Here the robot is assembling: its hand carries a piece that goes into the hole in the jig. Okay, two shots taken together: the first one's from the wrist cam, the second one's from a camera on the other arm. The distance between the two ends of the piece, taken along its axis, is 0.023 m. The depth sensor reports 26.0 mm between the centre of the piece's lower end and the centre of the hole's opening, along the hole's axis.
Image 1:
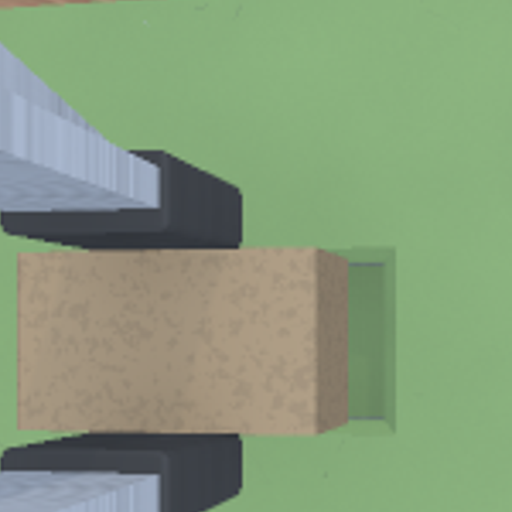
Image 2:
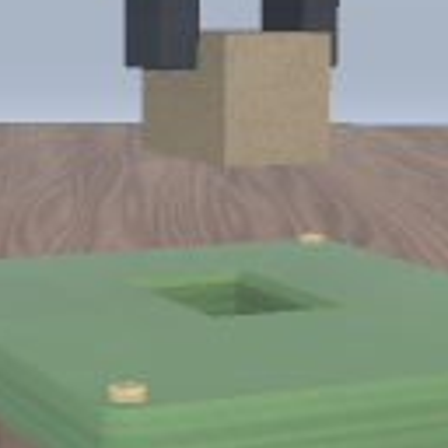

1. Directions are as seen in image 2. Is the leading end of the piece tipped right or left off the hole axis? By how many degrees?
0°
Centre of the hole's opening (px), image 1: (255, 341)
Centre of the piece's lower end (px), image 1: (212, 341)
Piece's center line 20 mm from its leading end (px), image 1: (169, 341)
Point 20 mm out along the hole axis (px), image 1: (223, 341)
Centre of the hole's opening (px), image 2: (228, 292)
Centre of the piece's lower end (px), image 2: (230, 156)
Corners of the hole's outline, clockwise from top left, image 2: (133, 280), (236, 272), (332, 304), (219, 314)
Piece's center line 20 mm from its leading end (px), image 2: (232, 47)
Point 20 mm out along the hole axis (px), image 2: (230, 188)
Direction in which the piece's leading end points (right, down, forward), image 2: [0.00, 0.98, 0.22]
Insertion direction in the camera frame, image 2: [0.00, 0.98, 0.22]
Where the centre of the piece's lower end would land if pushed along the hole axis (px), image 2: (228, 292)
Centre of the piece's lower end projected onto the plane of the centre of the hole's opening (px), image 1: (255, 341)
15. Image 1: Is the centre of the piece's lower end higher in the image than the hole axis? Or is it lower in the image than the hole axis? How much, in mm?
0.0 mm
